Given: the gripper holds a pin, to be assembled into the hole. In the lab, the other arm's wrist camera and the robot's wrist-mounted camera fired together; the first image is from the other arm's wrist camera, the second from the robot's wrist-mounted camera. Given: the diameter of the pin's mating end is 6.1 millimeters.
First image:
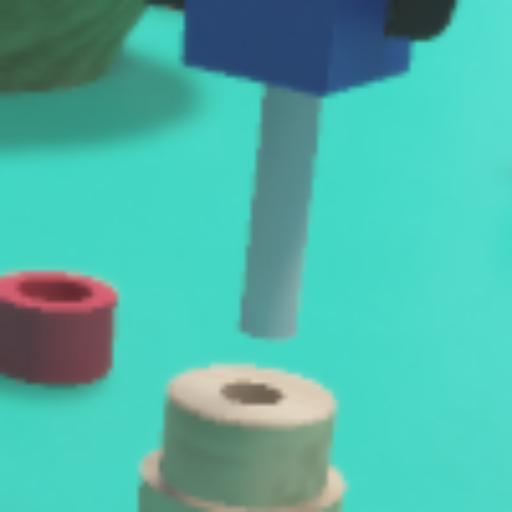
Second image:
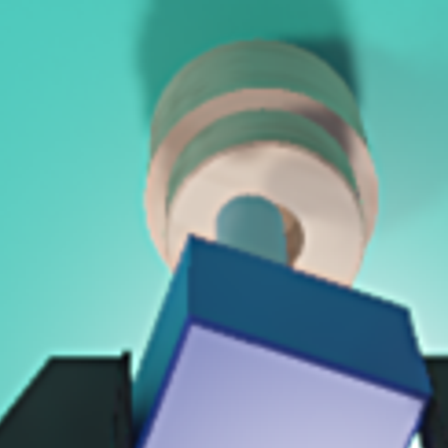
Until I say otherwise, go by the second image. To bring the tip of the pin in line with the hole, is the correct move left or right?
right

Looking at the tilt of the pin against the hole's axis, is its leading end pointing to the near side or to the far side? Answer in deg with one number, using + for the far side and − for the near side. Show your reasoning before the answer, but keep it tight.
If it were straight, the pin would be seen about 22° from end-on
It's seen about 22° from end-on
Its tail end leans 22 - 22 = 0°
Final answer: 0

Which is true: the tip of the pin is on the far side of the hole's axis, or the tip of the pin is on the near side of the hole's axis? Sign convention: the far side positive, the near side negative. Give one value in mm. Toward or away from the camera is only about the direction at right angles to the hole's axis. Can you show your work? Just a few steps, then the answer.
The second image: leading end at (248, 226), hole at (265, 239)
The first image: leading end at (267, 330), hole at (251, 393)
Let g be the gap along the axis, d the offset away from the second image's camera, and s the offset to the right in the second image
s ≈ -1.4 mm
In the second image it looks -1.2 mm out along the axis: 0.38 g + 0.93 d + 0.01 s = -1.2
In the first image it looks 6.8 mm out along the axis: 0.94 g + 0.33 d + 0.03 s = 6.8
Solving: g = 9.0 mm, d = -5.0 mm
Final answer: -5.0
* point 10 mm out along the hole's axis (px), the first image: (261, 306)
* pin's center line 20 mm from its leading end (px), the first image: (287, 145)
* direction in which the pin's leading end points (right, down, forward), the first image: [-0.08, 0.90, 0.42]
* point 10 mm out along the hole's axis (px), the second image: (269, 283)
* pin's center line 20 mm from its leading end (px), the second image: (255, 325)
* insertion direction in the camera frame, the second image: [-0.01, -0.21, 0.98]
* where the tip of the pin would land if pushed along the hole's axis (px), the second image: (246, 189)
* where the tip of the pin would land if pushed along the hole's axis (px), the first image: (258, 410)
